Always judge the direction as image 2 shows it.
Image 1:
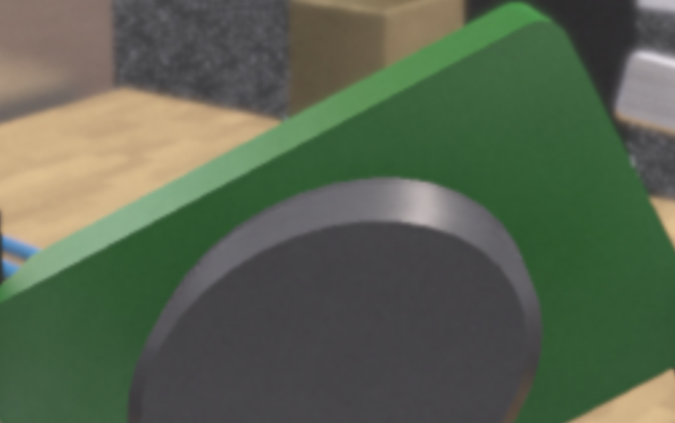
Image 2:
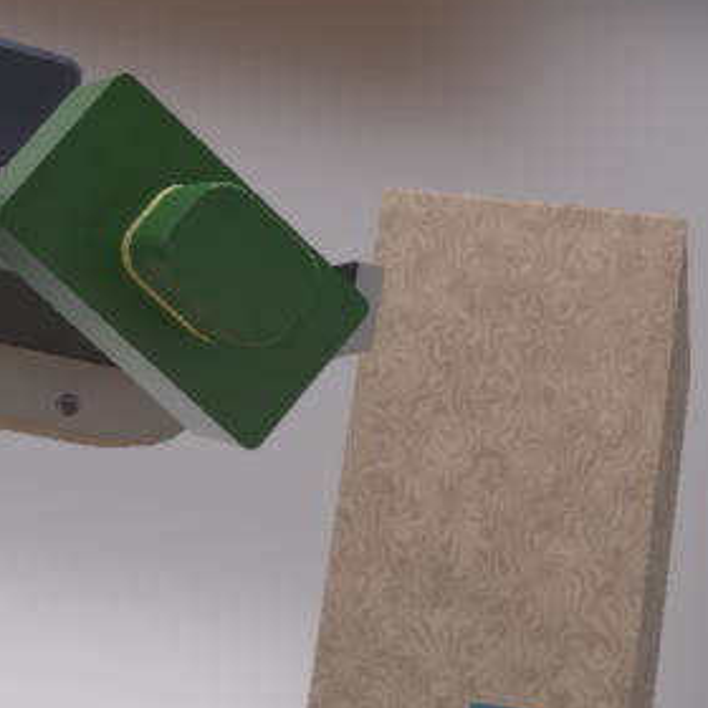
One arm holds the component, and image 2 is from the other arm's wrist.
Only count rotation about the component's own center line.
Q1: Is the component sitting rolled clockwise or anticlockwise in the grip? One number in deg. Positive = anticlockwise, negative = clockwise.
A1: -29

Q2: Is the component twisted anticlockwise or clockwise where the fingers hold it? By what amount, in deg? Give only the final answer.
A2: clockwise, 29°
